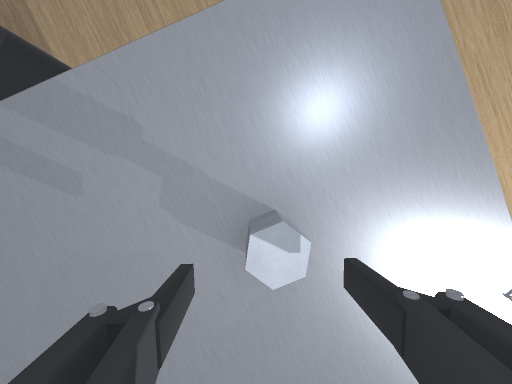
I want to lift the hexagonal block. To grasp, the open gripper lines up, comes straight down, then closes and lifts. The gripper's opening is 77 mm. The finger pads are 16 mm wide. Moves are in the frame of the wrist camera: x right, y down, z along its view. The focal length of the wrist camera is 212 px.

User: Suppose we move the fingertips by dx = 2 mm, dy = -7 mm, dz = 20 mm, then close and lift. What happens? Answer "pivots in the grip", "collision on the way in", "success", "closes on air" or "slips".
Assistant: success

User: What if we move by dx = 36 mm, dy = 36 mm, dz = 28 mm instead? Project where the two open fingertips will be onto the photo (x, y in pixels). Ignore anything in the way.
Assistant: [262, 317] and [380, 312]

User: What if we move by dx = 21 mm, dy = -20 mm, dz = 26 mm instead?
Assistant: [240, 230] and [360, 226]

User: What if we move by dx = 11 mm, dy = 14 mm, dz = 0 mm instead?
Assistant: [216, 305] and [365, 299]

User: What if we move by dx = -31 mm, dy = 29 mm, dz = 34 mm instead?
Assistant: [162, 301] and [277, 296]

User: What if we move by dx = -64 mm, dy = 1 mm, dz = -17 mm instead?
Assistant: [33, 297] and [214, 289]
